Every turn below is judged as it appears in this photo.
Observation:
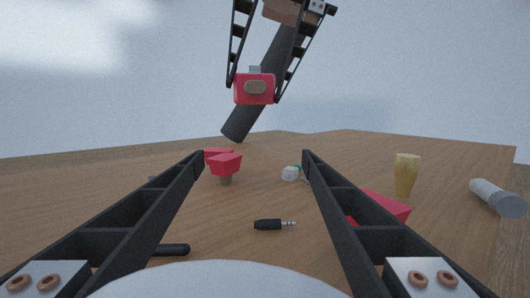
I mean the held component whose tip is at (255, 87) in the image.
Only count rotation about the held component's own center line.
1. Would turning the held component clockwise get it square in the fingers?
Yes
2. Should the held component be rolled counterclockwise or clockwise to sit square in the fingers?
Clockwise
